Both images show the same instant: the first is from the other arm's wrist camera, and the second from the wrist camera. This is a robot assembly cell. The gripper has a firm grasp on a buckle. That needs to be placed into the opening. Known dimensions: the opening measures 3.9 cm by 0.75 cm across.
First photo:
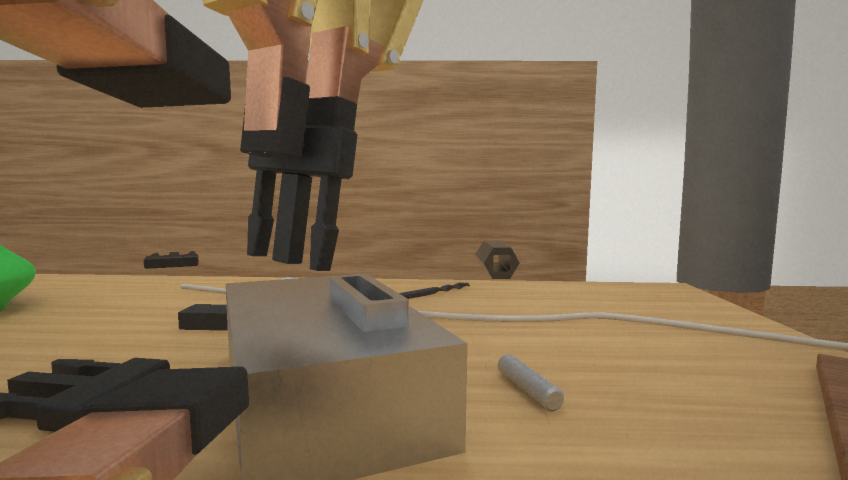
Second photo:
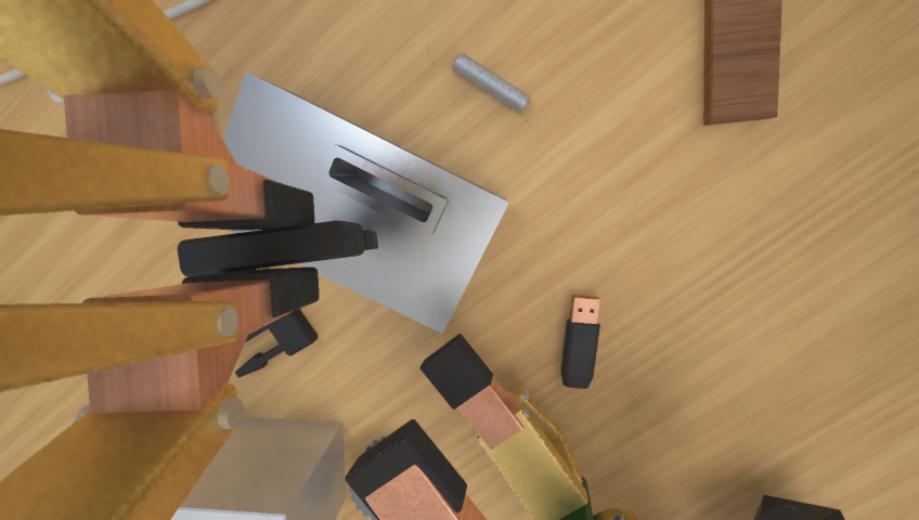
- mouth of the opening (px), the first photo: (364, 286)
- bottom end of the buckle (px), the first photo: (287, 262)
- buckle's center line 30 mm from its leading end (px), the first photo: (297, 170)
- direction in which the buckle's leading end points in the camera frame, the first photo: [-0.13, 0.99, 0.05]
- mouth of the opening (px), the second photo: (380, 190)
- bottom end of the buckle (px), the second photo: (329, 246)
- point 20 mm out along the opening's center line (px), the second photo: (362, 191)
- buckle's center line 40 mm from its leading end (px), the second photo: (269, 248)
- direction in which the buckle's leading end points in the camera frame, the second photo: [0.02, -0.04, 1.00]
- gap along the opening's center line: 9 mm
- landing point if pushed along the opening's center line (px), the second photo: (339, 242)
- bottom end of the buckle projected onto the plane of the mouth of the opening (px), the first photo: (287, 288)
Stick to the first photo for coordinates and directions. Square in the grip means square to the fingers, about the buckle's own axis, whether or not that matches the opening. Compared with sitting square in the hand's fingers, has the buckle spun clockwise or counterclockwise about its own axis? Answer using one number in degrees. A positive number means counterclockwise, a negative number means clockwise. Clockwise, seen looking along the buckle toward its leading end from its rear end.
5
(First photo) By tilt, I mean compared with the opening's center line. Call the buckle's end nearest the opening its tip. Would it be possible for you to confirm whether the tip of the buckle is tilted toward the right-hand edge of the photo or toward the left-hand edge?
It is tilted toward the left-hand edge.
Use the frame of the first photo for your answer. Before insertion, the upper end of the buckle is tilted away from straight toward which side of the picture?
Right
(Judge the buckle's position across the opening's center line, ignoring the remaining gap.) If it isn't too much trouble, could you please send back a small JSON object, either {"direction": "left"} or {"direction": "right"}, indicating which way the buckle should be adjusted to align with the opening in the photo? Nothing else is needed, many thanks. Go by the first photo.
{"direction": "right"}
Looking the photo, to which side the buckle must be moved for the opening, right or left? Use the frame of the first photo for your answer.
Right
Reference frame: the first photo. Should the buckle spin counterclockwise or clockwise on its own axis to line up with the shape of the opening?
clockwise
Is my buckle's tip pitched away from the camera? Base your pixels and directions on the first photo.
No.
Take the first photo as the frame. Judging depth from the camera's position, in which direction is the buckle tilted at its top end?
Away from the camera's position
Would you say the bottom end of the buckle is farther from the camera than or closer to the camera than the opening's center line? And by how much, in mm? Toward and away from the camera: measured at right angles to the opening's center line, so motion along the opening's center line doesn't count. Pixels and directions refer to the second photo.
farther, 21 mm
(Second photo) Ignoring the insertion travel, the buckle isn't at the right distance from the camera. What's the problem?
It's too far from the camera.
